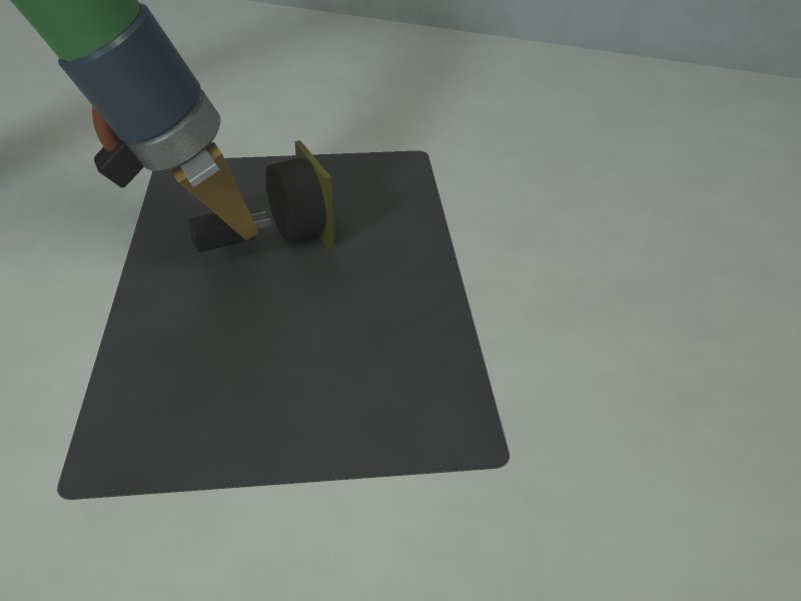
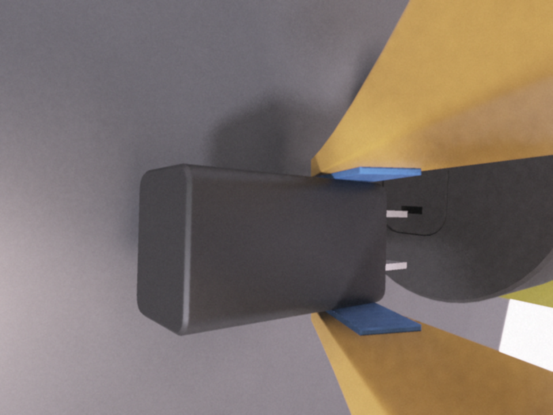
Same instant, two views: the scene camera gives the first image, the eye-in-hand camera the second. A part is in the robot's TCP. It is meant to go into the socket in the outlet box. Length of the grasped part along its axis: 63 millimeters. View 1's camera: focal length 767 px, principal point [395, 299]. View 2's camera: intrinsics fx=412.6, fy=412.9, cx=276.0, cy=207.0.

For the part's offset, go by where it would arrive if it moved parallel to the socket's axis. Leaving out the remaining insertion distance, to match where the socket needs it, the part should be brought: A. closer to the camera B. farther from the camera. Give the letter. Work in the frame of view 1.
B

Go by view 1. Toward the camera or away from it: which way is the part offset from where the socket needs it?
Toward

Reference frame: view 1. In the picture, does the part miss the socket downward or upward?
It misses downward in the picture.

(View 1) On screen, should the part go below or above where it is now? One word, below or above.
above

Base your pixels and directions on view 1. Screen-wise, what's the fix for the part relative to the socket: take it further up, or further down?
Take it further up on the screen.
